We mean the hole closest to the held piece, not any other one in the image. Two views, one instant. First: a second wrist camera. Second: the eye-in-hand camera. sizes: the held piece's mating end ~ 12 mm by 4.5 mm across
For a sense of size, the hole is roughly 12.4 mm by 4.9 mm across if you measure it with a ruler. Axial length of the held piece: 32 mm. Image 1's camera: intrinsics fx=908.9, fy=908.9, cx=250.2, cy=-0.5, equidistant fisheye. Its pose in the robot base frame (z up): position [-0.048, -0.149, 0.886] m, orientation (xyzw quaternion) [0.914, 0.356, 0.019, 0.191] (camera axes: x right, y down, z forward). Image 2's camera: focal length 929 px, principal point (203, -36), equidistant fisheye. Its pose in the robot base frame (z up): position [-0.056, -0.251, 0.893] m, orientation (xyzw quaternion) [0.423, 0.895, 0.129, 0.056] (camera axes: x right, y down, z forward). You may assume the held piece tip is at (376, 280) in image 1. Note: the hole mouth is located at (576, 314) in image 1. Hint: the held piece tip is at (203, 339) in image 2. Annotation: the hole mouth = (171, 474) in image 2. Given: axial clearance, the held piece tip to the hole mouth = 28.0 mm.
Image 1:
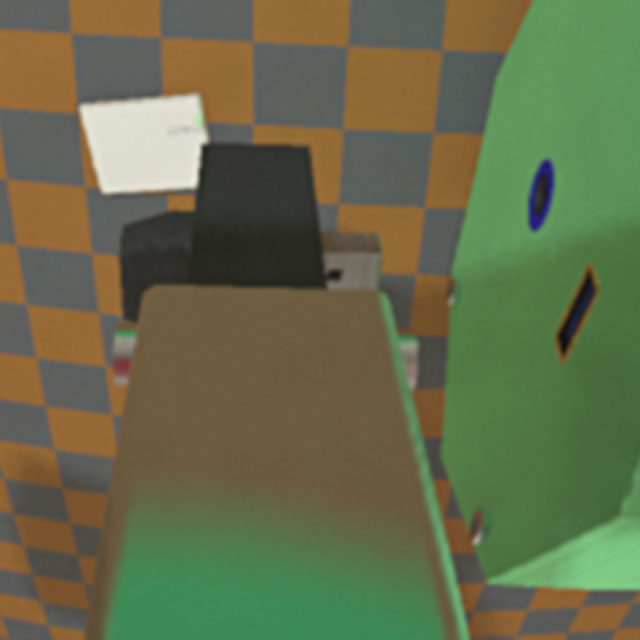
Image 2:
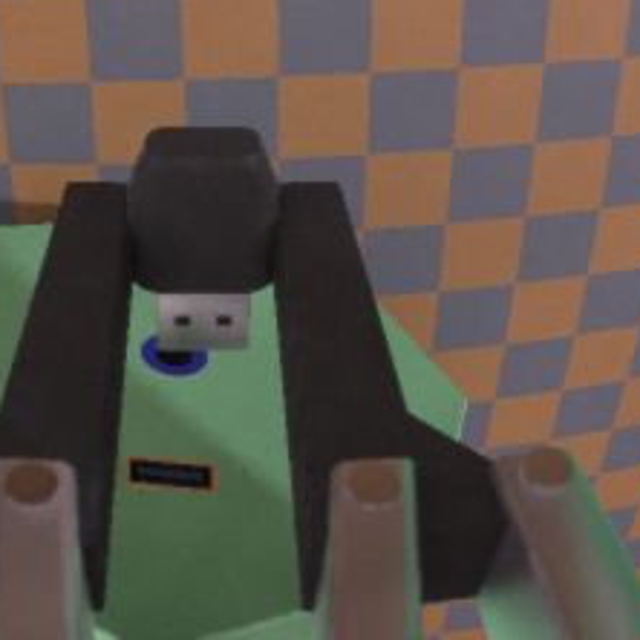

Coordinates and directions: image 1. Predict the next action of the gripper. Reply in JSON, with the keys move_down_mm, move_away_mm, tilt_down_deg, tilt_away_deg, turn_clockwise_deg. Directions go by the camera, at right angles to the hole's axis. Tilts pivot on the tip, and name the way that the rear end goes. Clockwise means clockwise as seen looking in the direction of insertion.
{"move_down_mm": 0.4, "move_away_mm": 0.7, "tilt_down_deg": -10, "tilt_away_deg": 0, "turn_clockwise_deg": 0}
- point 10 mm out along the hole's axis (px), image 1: (507, 304)
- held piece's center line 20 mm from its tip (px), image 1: (217, 277)
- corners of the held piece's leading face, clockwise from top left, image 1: (379, 232), (383, 254), (372, 326), (369, 303)
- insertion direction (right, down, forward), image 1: [0.98, 0.20, -0.03]
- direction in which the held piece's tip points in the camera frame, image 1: [1.00, 0.03, 0.01]
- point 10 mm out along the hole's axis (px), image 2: (179, 429)
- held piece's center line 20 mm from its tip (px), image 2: (203, 223)
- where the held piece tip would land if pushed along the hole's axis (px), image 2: (176, 476)
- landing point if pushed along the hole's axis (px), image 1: (578, 311)
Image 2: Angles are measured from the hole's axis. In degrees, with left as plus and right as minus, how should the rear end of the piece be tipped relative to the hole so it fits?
-7.4°
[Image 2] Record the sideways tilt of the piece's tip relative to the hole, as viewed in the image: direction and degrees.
Right, 7.4°
